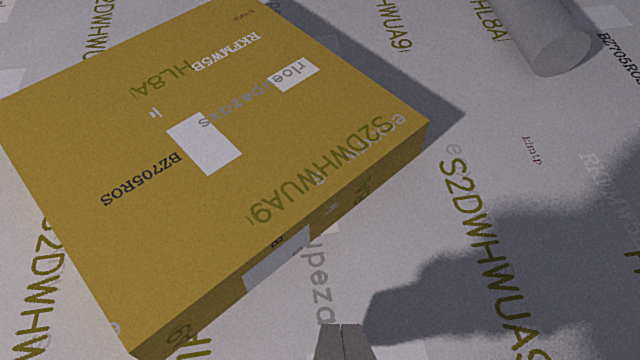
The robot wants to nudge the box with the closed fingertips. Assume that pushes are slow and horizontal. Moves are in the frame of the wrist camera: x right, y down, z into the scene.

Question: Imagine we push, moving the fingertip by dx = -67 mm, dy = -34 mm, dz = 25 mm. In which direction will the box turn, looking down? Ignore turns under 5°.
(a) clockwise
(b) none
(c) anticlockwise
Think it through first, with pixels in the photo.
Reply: The push goes from [340, 346] to [153, 227].
In the photo, it goes mostly left.
The center of mass is at [206, 132]. Projected to the push's height, it's at [204, 127].
The push's line passes below the center of mass.
Pushing left, below the center of mass, turns it clockwise.
Answer: a
